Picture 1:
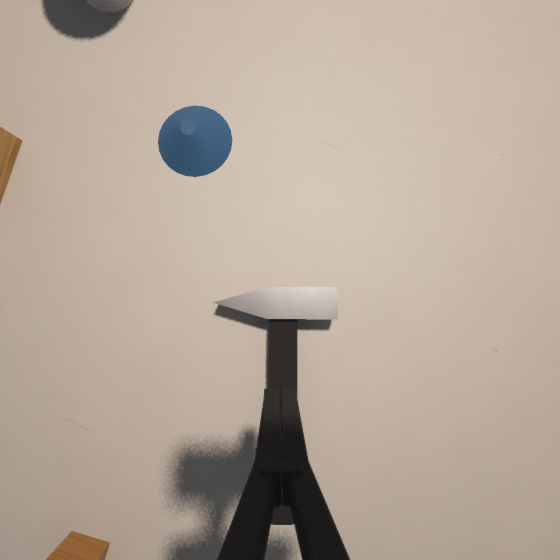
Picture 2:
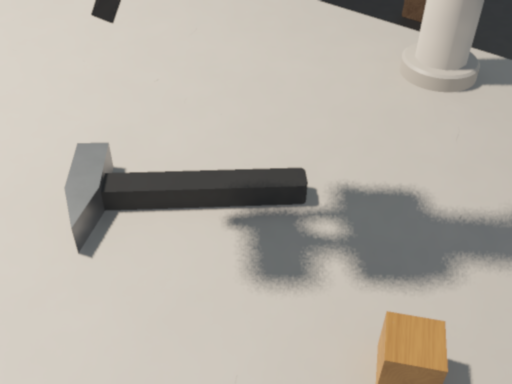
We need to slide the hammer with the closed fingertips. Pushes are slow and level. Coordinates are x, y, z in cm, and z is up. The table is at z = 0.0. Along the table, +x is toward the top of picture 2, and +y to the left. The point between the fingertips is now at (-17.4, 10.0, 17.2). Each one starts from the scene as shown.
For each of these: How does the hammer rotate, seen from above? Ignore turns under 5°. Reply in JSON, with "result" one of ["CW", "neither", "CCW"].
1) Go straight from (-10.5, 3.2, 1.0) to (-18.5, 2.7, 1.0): {"result": "CW"}
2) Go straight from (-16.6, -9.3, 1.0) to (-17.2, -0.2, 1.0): {"result": "neither"}
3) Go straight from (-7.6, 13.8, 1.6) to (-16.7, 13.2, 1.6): {"result": "neither"}
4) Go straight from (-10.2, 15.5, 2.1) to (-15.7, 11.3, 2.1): {"result": "CW"}
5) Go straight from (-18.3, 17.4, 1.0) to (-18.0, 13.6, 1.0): {"result": "CCW"}
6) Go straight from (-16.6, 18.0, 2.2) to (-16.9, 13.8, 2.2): {"result": "neither"}
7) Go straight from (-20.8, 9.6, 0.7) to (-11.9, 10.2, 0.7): {"result": "CCW"}
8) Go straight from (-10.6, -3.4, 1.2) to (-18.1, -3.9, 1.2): {"result": "CW"}
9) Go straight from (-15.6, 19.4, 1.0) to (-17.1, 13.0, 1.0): {"result": "neither"}
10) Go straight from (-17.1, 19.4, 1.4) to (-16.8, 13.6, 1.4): {"result": "neither"}
